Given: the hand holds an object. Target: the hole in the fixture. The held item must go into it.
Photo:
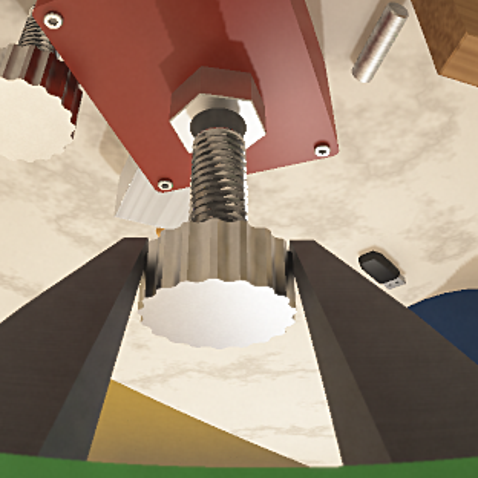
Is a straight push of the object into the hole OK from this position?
Yes. It's lined up and straight, so slide it straight in.
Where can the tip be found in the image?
(219, 144)
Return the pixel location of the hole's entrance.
(218, 128)
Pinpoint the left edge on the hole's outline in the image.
(189, 127)
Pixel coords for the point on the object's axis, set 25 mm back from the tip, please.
(218, 213)
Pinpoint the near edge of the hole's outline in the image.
(218, 107)
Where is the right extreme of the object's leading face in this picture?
(243, 144)
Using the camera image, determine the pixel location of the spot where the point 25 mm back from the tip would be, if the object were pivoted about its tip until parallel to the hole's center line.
(218, 213)
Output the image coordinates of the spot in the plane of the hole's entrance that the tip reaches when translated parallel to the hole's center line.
(219, 127)
